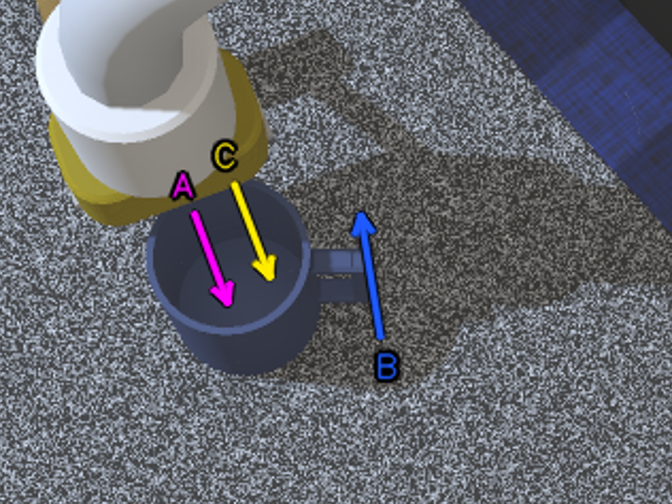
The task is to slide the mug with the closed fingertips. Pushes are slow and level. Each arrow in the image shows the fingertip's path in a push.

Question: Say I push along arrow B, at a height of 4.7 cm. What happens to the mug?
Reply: It slides, and turns counterclockwise by about 35° (seen from above).
